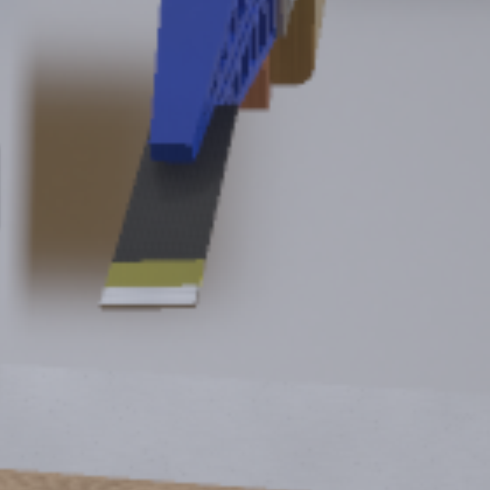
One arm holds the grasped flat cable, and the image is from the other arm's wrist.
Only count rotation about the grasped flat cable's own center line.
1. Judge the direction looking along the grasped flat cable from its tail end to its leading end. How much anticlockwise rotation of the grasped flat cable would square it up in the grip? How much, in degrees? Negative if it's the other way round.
7

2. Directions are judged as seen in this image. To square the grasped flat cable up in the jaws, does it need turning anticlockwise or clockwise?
clockwise
